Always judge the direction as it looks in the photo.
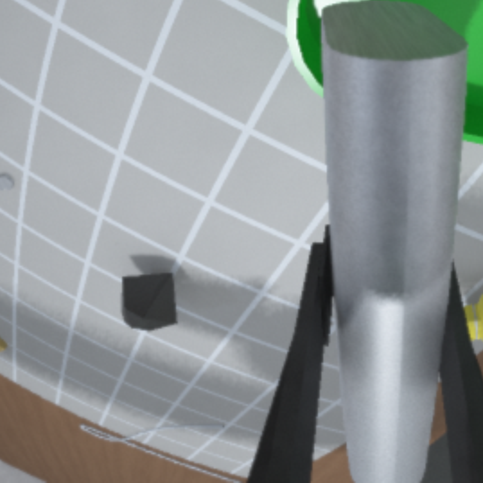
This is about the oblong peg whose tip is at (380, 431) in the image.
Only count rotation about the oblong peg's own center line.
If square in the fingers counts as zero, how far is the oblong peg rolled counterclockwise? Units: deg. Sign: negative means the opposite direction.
7.8
